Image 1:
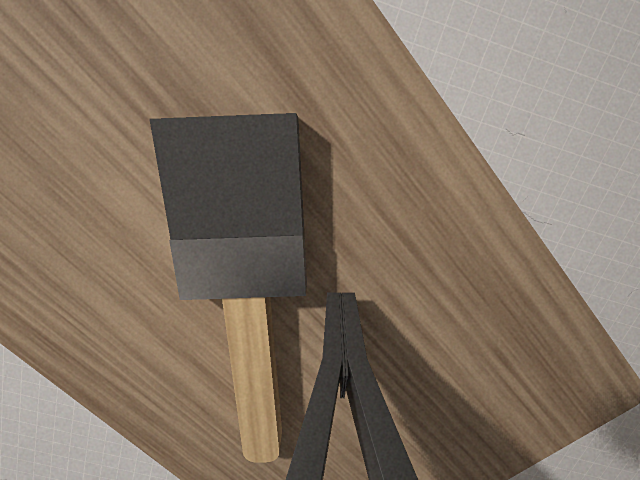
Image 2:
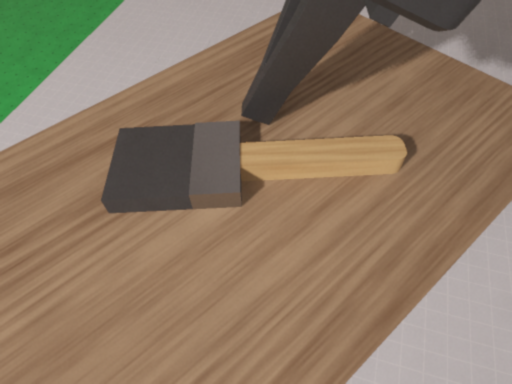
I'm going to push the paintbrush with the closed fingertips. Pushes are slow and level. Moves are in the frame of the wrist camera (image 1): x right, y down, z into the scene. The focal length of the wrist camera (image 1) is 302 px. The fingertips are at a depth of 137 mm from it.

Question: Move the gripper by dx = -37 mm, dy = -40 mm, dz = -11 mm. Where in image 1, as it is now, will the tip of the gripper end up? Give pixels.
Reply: (252, 214)

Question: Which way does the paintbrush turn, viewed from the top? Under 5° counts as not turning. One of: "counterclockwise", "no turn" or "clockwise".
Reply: counterclockwise
